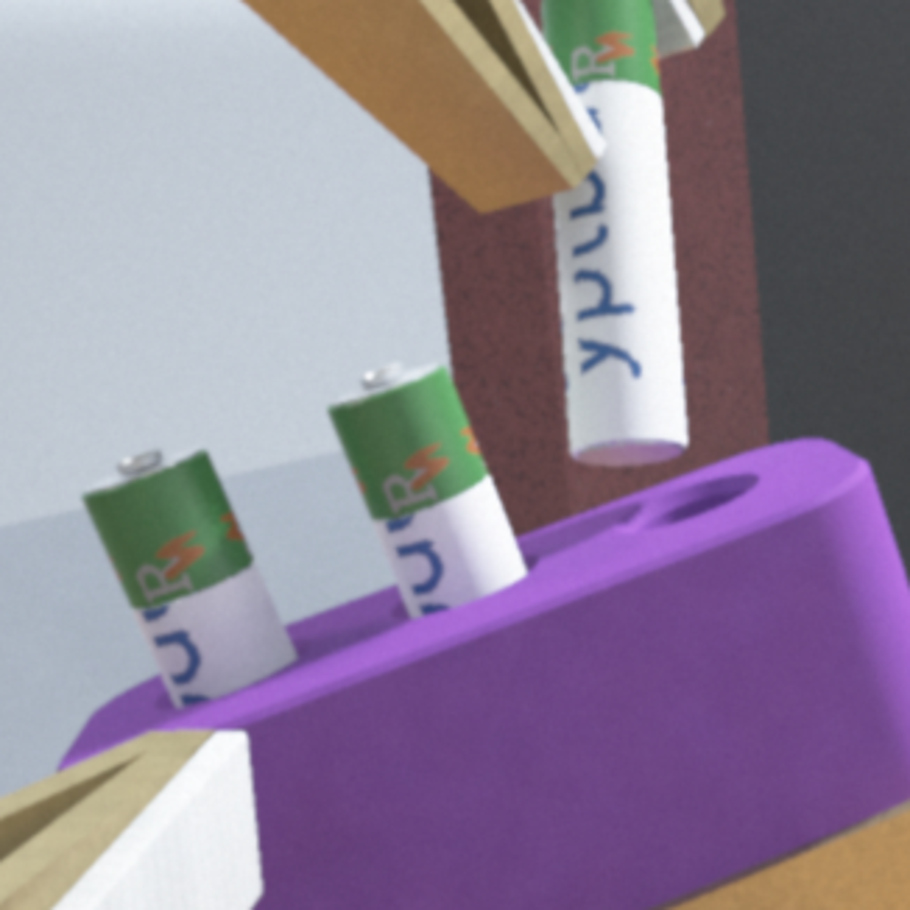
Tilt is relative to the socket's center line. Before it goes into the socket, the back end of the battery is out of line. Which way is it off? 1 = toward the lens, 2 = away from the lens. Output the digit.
2
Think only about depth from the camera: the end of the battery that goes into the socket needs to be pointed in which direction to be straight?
Away from the camera
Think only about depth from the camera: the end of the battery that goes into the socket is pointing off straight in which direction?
Toward the camera
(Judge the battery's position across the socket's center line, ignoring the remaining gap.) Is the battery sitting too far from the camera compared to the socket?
Yes
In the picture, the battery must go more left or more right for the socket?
More right
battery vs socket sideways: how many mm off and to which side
3 mm, left
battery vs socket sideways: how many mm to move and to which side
3 mm, right
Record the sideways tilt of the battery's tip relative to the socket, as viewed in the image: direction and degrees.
Left, 15°
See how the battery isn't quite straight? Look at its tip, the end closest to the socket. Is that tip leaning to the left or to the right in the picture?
Left
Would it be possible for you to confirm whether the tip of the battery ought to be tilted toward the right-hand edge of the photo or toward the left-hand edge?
It ought to be tilted toward the right-hand edge.
